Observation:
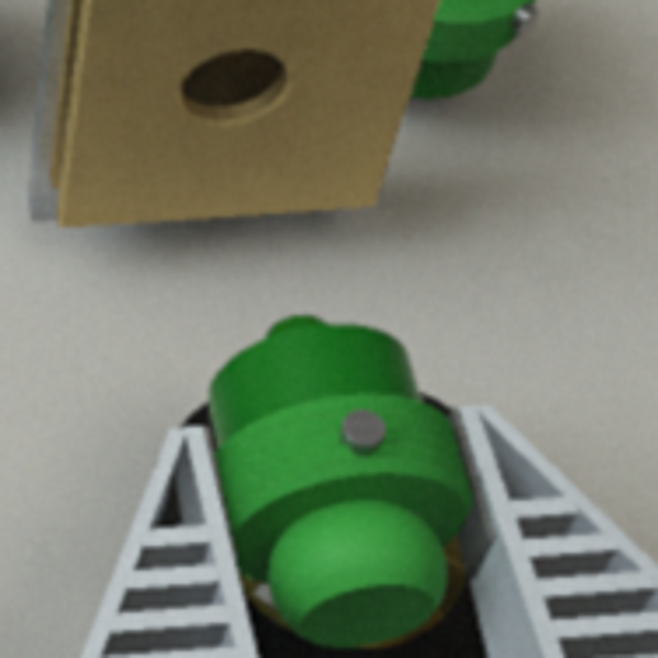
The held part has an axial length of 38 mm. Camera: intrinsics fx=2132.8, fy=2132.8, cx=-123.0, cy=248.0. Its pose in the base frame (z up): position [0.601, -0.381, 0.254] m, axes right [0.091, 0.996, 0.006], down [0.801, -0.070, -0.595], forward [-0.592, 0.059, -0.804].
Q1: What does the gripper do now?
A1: It's lined up and straight, so slide it straight in.
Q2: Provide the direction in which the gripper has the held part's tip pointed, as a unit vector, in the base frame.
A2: [-1.00, 0.00, 0.00]
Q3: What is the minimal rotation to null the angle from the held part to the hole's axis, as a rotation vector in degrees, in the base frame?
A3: [0, 0, 0]
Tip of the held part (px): [295, 330]
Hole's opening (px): [234, 88]
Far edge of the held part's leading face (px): [299, 345]
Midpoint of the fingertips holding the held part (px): [323, 438]
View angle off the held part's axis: 58 degrees
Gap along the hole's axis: 38.9 mm
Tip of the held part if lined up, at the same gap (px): [295, 330]
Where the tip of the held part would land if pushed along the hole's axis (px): [234, 88]
